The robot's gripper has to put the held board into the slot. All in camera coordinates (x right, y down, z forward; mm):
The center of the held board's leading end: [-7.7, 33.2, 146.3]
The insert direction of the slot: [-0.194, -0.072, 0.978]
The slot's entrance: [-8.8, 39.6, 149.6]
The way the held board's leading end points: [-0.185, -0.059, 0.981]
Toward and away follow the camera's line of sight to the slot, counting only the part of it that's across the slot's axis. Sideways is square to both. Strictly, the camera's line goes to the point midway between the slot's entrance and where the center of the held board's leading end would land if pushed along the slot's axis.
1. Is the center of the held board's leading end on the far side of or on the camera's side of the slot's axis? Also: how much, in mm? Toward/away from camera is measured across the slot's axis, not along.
Camera's side, 5.8 mm
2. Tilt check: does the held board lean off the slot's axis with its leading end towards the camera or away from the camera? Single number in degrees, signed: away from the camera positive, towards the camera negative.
0.9
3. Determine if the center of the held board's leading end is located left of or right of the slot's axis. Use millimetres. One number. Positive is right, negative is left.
3.1
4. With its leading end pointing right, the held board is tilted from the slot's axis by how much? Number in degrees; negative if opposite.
0.2
